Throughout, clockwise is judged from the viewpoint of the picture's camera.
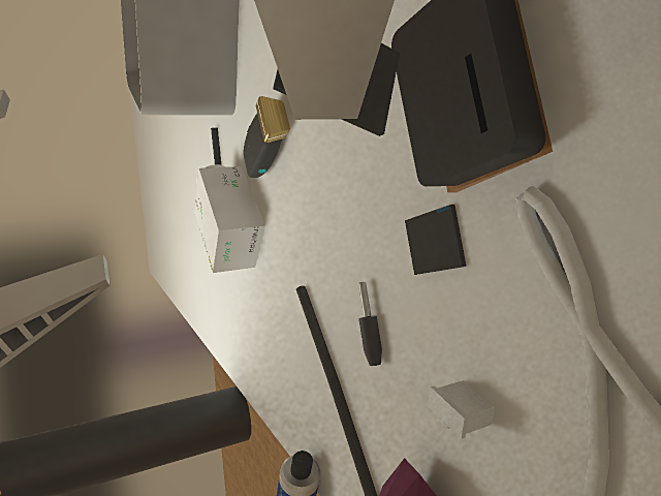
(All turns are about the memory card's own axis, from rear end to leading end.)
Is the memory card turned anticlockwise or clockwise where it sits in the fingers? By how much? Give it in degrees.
Clockwise, 24°

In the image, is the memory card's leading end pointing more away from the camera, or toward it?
Away

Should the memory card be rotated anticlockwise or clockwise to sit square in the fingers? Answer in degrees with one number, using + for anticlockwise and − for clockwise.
+24
